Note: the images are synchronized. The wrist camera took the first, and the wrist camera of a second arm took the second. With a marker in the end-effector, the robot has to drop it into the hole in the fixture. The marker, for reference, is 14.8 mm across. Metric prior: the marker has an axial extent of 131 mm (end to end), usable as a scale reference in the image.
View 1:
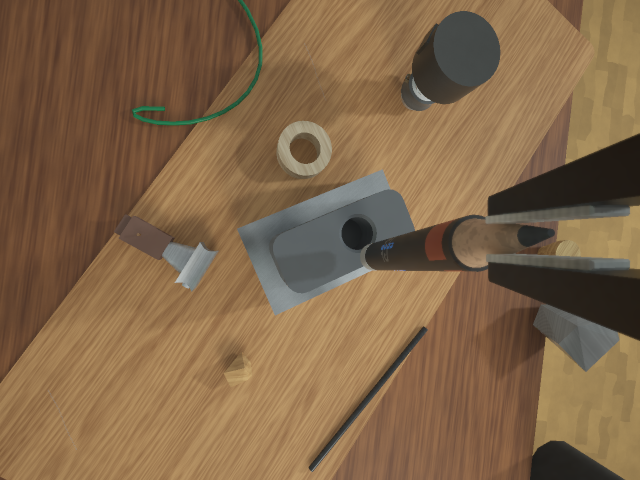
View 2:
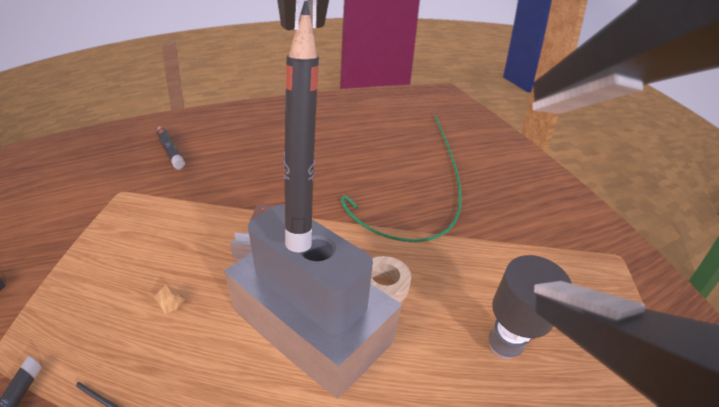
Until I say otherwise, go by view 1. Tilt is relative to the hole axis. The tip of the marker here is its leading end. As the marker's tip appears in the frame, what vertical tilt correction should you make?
Tip tilted up

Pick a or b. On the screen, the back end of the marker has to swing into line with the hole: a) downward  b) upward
a

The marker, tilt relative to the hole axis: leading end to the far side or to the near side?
Far side

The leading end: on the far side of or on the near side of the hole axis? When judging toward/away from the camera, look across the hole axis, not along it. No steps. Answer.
Far side

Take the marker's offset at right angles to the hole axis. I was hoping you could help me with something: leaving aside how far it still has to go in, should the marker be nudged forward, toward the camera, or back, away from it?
forward
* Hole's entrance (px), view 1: (358,233)
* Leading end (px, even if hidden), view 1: (372,257)
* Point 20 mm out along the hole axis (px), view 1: (369,232)
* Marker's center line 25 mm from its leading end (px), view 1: (385,255)
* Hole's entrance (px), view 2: (317,247)
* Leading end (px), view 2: (298,245)
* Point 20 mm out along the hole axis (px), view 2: (316,222)
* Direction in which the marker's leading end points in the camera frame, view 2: [-0.09, 0.86, 0.50]
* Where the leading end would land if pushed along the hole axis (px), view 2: (299,259)
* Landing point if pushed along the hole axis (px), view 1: (366,256)

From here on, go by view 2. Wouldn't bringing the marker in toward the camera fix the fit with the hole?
No

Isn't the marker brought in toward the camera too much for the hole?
Yes

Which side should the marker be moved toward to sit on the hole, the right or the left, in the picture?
right

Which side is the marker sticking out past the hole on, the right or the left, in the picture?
left

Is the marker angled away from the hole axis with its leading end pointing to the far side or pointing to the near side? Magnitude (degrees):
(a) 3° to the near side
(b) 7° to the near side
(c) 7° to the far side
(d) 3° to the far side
b

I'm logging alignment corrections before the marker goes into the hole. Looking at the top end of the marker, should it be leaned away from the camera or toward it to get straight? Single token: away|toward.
toward
